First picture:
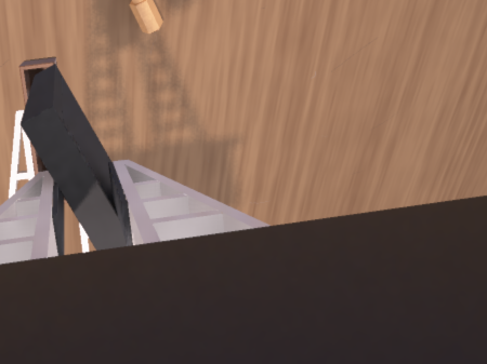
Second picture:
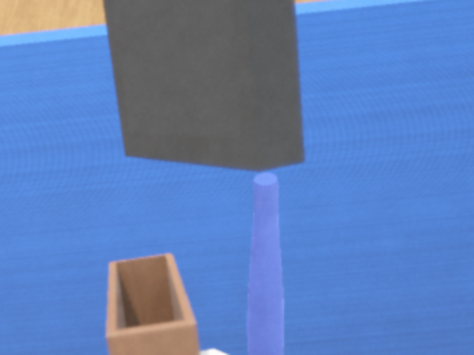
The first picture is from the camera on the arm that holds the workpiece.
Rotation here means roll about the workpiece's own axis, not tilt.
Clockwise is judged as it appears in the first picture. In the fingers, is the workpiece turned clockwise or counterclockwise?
Counterclockwise
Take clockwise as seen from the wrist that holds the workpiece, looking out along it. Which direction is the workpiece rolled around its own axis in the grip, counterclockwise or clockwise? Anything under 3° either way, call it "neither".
Counterclockwise
